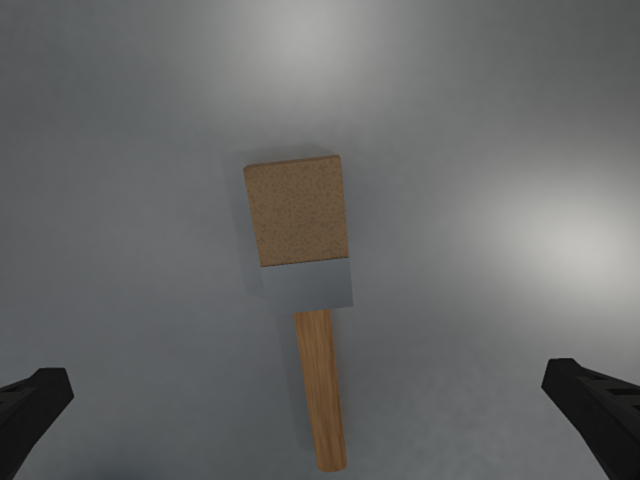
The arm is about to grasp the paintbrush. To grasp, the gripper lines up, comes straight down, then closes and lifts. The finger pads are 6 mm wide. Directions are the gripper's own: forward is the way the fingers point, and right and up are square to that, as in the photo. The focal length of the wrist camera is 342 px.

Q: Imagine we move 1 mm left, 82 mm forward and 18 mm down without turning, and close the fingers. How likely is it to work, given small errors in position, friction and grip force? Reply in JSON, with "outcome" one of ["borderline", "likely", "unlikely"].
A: {"outcome": "borderline"}

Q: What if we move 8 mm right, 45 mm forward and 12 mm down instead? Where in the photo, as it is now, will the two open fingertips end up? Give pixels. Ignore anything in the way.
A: (183, 317) and (479, 313)

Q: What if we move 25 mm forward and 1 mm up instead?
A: (126, 316) and (490, 310)

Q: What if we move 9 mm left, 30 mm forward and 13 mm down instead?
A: (113, 347) and (448, 341)

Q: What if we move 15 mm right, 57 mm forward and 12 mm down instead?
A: (212, 298) and (481, 294)

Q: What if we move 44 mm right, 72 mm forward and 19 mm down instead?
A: (287, 295) and (526, 292)
